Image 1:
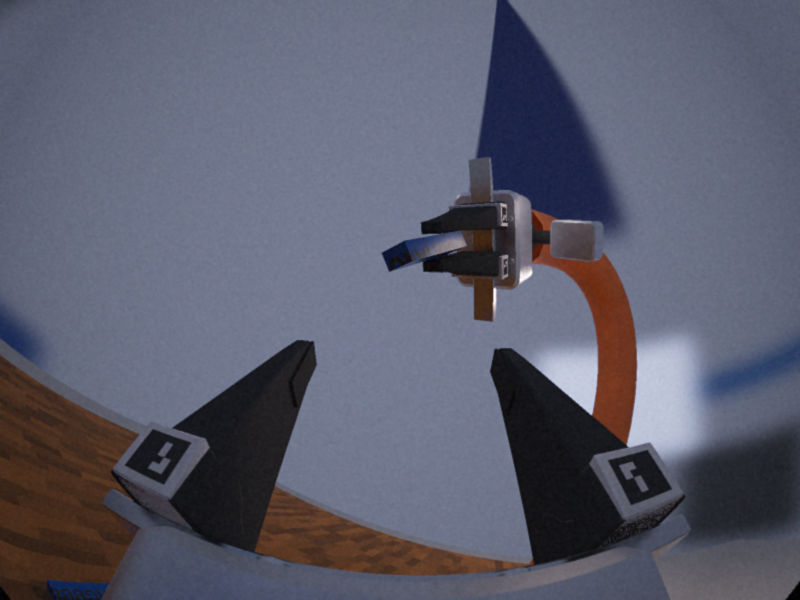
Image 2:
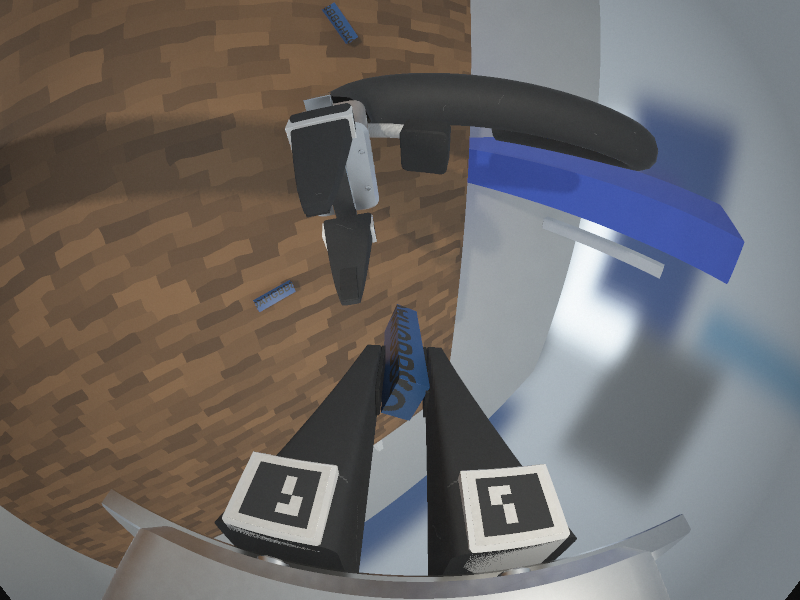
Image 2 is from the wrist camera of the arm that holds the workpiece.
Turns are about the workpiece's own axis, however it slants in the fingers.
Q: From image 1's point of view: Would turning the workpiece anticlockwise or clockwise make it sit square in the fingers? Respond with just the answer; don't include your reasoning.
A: Clockwise
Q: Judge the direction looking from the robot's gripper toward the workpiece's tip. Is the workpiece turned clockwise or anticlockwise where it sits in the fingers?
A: Clockwise
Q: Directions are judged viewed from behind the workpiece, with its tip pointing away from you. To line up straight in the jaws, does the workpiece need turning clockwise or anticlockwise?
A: Anticlockwise
